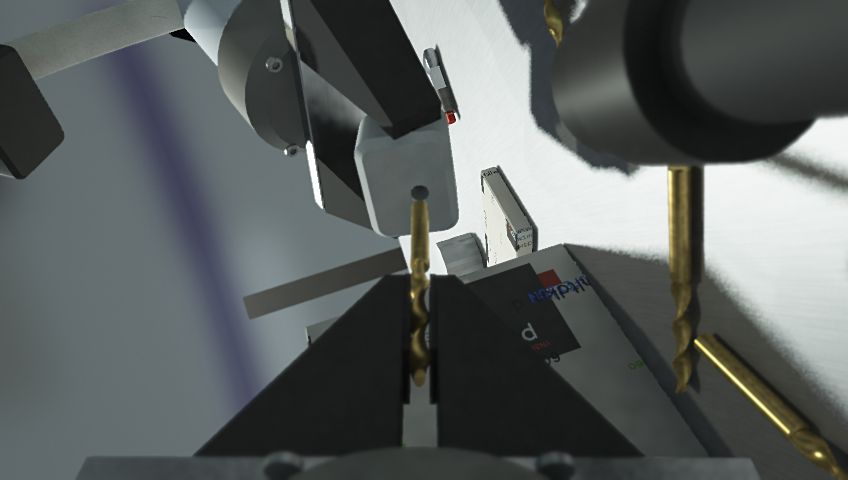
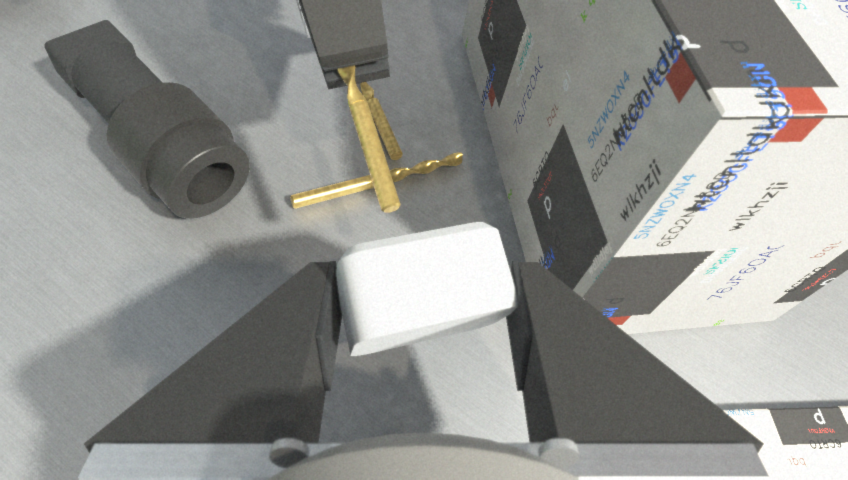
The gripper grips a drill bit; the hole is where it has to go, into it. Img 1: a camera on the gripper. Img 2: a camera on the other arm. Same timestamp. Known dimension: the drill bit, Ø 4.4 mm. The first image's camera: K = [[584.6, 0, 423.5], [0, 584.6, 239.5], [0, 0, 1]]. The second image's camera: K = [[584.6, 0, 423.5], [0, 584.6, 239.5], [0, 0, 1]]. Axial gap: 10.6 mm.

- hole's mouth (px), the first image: [419, 193]
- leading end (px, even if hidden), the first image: [420, 206]
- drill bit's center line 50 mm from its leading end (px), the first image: [419, 339]
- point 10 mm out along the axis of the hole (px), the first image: [419, 214]
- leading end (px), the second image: [391, 209]
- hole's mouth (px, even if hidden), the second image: [414, 251]
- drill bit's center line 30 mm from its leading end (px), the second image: [354, 93]
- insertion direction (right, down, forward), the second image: [0.24, 0.94, -0.26]
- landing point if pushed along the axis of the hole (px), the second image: [402, 254]
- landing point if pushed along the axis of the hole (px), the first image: [420, 185]

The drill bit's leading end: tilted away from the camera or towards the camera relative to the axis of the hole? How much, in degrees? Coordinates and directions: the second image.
0 degrees

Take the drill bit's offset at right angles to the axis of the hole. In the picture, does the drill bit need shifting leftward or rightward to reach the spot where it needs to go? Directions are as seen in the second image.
It needs shifting rightward.

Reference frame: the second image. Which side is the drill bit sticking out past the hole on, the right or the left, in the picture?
left

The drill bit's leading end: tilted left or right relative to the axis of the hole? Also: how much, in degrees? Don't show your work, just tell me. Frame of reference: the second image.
right, 4 degrees

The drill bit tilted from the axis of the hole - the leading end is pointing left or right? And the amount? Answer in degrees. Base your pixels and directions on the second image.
right, 4 degrees

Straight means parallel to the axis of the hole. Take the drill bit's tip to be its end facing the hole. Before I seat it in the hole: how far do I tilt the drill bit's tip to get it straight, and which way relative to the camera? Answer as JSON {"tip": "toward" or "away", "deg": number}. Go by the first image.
{"tip": "toward", "deg": 4}
